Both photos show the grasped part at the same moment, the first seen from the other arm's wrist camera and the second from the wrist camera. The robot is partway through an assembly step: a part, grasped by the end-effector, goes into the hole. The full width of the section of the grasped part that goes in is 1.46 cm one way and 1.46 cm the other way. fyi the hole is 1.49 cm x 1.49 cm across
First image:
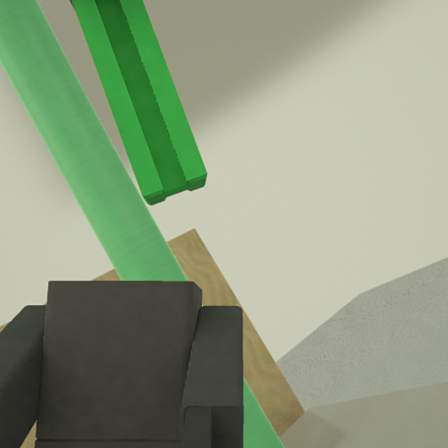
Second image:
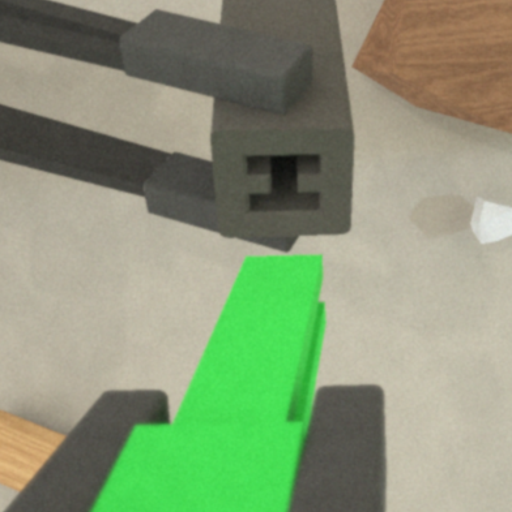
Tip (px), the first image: [177, 192]
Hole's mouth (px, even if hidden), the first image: [133, 286]
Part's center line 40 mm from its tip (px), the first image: [118, 32]
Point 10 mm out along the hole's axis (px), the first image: [135, 240]
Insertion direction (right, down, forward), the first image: [0.00, 0.97, -0.24]
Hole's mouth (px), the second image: [284, 185]
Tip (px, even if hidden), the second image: [287, 288]
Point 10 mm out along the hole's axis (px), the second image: [285, 217]
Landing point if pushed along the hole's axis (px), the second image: [285, 218]
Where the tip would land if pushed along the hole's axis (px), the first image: [174, 286]
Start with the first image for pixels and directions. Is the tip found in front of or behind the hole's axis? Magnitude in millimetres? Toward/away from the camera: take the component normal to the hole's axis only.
In front, 1.4 mm
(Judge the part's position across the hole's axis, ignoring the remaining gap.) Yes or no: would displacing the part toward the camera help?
No
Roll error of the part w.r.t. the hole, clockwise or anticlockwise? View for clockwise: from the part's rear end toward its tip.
Anticlockwise
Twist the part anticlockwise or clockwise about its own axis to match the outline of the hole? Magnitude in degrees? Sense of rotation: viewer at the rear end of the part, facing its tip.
Clockwise, 4°
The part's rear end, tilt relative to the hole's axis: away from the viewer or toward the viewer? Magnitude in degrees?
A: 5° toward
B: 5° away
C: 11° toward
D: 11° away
A
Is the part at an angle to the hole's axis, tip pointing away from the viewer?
Yes
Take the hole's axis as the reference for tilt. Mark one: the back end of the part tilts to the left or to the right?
left
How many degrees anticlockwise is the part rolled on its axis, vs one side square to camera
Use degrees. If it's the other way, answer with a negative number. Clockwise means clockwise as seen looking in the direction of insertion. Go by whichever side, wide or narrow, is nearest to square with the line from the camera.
1
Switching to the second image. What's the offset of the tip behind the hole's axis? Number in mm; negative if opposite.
8.9
